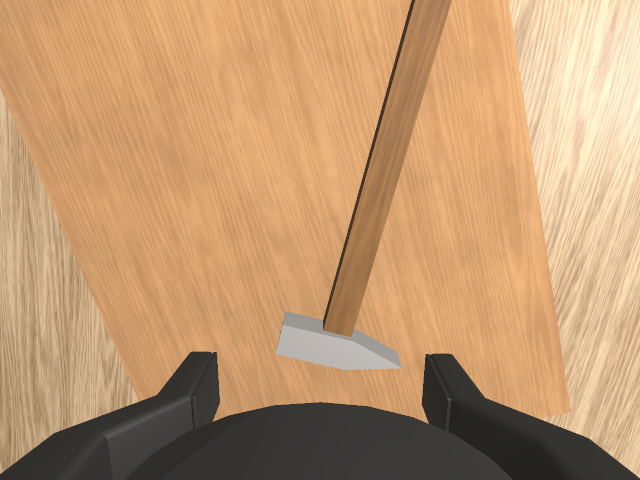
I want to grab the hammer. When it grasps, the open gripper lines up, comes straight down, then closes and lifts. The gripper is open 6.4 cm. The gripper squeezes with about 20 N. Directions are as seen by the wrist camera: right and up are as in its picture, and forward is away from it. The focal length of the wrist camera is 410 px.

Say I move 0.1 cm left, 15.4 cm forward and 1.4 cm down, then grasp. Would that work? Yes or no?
Yes
